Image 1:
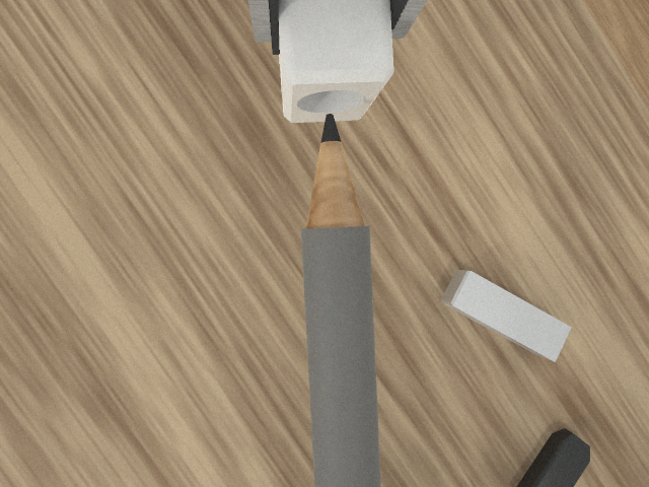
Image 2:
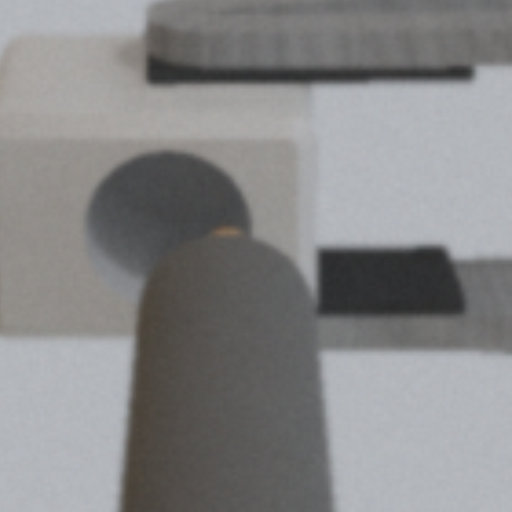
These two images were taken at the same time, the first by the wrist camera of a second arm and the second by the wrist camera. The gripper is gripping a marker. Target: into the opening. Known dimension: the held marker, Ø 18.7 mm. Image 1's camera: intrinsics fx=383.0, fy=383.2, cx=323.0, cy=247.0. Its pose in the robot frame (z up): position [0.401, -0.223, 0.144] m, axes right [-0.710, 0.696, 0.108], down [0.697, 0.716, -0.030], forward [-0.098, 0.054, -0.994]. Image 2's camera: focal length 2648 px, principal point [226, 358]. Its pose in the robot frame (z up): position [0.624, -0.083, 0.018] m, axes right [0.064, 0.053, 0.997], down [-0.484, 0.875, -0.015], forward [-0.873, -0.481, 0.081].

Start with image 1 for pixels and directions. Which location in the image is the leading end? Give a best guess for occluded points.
[329, 114]

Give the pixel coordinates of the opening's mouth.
[331, 102]

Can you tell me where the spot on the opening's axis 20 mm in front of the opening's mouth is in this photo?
[335, 173]

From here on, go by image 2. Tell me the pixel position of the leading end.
[226, 232]

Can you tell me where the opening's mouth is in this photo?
[168, 231]

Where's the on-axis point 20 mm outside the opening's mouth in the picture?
[163, 289]

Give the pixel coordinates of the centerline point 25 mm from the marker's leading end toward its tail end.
[226, 303]

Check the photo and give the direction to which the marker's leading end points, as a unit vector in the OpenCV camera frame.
[0.00, -0.34, 0.94]

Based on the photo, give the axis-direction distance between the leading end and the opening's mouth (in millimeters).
5.3

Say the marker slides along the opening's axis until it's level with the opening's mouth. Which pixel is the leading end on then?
[226, 218]

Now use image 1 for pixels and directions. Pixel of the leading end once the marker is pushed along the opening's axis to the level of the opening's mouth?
[328, 94]

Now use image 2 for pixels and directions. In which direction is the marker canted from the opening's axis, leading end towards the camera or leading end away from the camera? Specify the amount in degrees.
1° away

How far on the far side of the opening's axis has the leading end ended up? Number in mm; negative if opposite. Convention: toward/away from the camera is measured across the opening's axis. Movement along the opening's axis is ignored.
-2.0

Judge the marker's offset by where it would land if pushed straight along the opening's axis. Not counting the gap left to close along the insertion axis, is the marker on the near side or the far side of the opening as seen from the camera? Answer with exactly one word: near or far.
near
